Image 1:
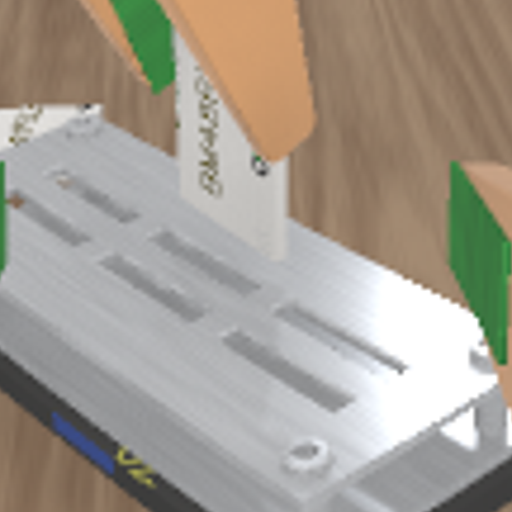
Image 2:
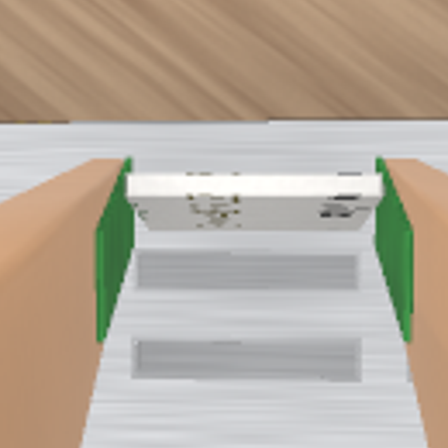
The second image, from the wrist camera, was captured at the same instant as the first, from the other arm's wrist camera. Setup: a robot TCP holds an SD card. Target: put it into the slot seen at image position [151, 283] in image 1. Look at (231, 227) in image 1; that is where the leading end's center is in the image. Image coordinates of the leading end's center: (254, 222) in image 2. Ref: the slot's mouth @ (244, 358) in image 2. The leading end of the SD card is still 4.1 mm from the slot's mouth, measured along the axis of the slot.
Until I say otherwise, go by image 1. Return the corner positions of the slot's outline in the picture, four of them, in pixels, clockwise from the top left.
(96, 258), (115, 249), (211, 310), (191, 320)
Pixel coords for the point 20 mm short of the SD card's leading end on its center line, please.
(229, 120)
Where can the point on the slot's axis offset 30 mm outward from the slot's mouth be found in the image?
(128, 111)
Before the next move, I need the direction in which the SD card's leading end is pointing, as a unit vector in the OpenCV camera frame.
[0.02, 0.87, 0.48]
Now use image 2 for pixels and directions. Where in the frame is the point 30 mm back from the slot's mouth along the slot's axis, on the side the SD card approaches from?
(205, 354)
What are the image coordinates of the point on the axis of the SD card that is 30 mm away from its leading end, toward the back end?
(254, 187)
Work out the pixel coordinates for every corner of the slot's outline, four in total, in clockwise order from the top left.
(136, 340), (356, 343), (356, 376), (135, 374)
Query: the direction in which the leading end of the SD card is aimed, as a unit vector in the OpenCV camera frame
[0.00, 0.22, 0.98]
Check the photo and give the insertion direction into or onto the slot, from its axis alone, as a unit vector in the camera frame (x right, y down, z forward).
[0.12, 0.22, 0.97]
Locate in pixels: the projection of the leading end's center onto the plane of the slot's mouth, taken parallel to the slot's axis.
(258, 225)
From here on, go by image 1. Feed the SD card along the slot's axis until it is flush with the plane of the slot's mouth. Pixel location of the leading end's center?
(234, 249)
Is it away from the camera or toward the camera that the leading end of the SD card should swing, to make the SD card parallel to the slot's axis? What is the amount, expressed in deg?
toward, 6 deg
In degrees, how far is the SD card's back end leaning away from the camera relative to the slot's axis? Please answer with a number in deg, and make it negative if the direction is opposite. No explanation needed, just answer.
-6
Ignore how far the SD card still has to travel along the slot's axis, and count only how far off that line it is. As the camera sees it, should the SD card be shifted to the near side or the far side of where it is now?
the near side
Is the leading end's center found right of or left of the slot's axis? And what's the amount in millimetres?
right, 13.6 mm
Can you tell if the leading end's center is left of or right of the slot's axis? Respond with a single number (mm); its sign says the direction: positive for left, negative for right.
-13.6
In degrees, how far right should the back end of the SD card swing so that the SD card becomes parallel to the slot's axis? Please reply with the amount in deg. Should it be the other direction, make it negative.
-4
